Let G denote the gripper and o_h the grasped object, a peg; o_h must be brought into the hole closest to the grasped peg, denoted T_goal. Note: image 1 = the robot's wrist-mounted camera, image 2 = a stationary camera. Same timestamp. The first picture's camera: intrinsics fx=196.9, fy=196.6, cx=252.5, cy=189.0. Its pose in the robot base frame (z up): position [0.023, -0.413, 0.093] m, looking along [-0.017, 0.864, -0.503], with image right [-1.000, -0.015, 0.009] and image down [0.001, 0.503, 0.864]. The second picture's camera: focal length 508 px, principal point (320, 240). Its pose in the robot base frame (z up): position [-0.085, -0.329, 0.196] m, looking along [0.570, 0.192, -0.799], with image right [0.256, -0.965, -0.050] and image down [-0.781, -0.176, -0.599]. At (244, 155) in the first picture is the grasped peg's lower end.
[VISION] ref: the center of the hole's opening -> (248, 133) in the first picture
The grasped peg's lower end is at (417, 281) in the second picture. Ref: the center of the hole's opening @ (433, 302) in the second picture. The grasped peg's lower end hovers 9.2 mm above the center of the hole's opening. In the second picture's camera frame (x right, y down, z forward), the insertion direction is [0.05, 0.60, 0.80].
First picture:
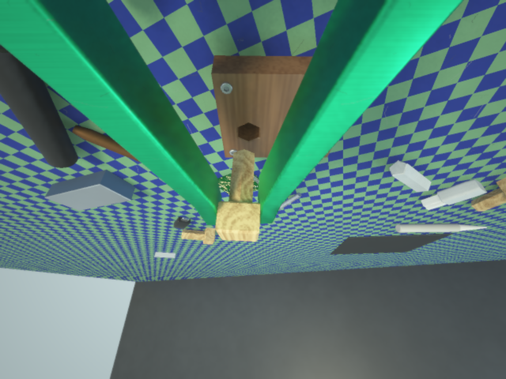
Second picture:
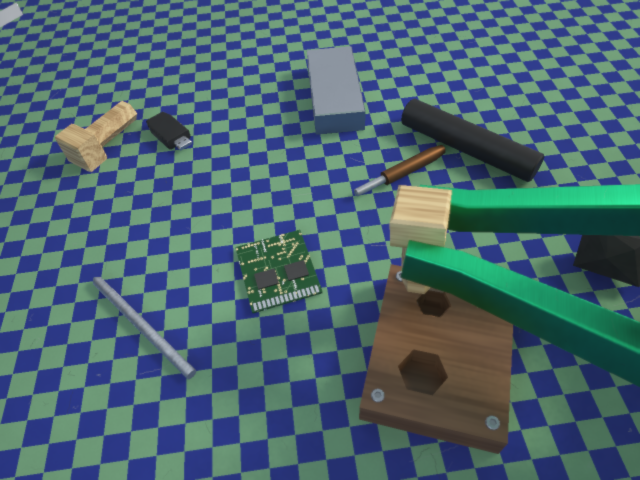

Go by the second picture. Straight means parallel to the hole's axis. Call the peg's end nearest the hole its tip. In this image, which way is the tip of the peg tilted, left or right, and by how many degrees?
Right, 5 degrees
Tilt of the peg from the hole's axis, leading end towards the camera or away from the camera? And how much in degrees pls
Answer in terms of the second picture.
towards, 3°
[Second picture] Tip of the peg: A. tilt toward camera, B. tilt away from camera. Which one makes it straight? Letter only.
B
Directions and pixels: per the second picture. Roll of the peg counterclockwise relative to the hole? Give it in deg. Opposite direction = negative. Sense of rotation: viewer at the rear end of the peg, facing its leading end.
0
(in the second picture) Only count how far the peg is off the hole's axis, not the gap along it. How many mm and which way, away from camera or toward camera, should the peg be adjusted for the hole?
1.9 mm toward the camera.
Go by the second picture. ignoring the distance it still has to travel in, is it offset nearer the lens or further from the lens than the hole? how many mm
further from the lens, 1.9 mm
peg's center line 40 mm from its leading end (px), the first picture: (238, 229)
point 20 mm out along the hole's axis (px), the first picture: (248, 163)
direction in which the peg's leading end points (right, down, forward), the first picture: [0.04, -0.90, 0.43]
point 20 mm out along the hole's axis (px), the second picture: (440, 275)
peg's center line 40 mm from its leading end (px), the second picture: (421, 211)
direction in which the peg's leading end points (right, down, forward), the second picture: [0.12, 0.65, 0.75]
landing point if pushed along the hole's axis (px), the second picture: (415, 294)
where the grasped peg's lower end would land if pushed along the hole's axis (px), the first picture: (244, 143)
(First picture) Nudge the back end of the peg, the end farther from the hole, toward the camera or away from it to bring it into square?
Toward the camera
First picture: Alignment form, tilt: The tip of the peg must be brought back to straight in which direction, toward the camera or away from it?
The tip must be brought back 5° away from the camera.
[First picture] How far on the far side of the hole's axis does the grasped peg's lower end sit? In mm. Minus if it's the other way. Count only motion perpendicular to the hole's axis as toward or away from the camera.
7.5
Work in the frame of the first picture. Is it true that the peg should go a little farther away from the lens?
No
